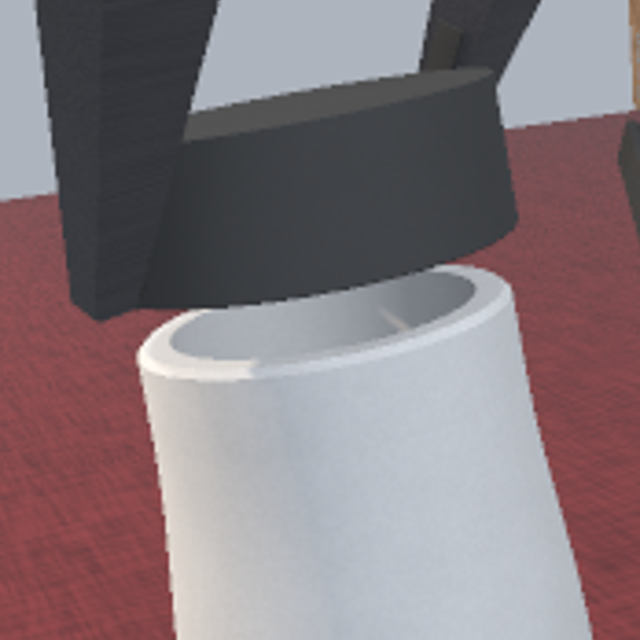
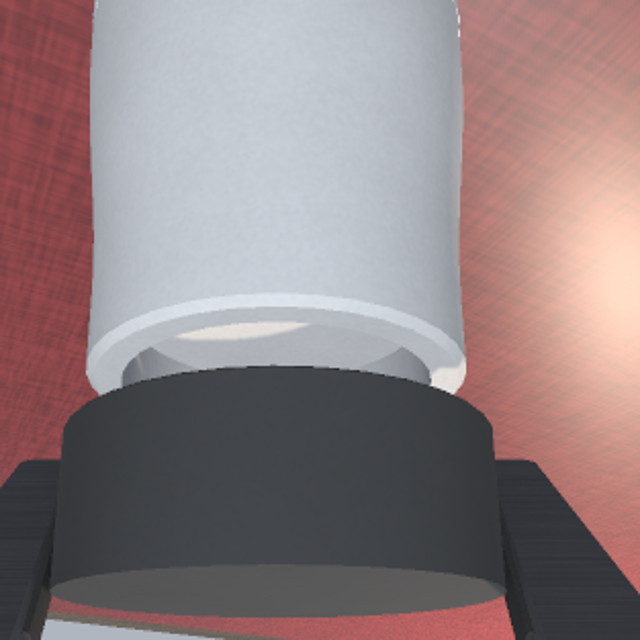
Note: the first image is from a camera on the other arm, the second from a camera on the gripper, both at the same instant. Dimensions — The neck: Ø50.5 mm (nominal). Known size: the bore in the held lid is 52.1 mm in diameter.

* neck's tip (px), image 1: (321, 311)
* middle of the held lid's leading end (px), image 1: (311, 252)
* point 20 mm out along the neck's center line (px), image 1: (294, 164)
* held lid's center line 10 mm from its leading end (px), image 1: (297, 178)
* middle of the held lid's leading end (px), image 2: (278, 448)
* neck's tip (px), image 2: (276, 391)
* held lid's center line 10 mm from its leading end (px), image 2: (278, 522)
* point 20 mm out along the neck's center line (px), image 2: (276, 537)
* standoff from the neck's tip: 8.2 mm
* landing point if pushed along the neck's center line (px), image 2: (278, 391)
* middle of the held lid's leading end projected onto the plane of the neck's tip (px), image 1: (322, 311)
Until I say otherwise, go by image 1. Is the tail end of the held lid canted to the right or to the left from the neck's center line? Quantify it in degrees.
0 degrees
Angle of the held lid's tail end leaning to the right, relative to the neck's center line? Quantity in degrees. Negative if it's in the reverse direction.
0
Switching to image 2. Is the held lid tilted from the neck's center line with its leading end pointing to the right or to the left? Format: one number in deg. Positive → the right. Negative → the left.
0
